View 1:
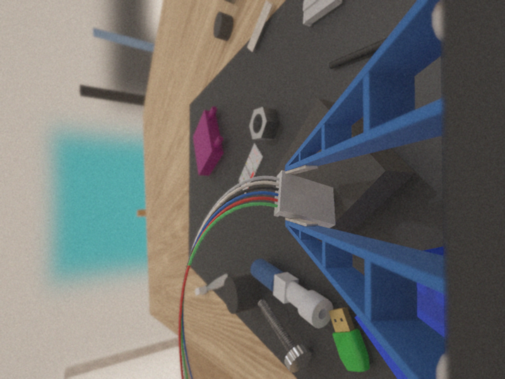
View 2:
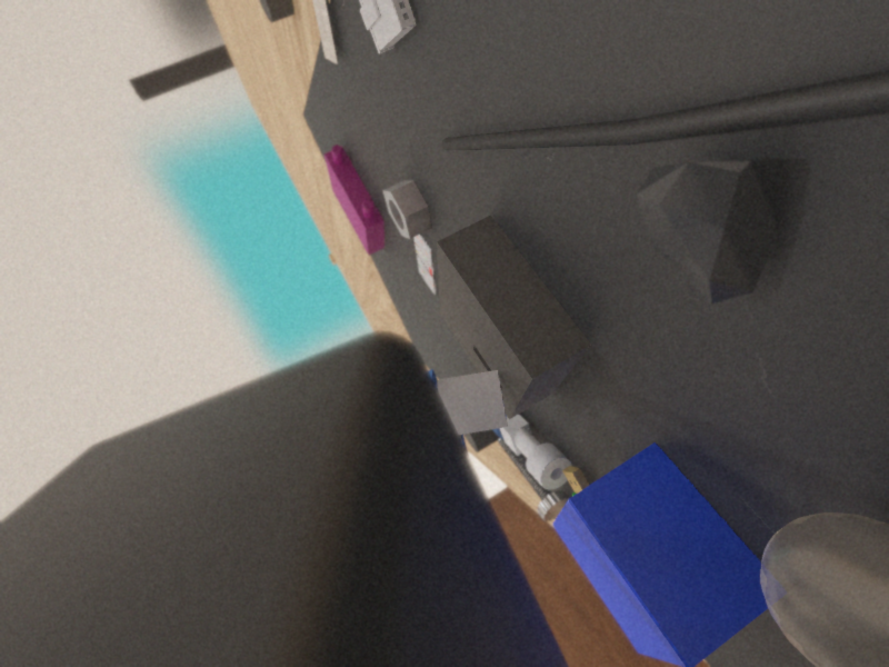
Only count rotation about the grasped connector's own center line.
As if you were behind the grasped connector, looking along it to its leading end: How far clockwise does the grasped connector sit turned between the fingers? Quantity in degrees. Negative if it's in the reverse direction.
-27
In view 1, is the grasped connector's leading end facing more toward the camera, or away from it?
away
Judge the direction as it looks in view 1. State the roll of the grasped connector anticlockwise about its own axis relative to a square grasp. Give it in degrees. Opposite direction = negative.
27
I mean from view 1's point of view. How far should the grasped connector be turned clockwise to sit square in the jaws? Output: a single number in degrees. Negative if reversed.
27
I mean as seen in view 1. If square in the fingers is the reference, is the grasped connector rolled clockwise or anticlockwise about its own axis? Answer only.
anticlockwise
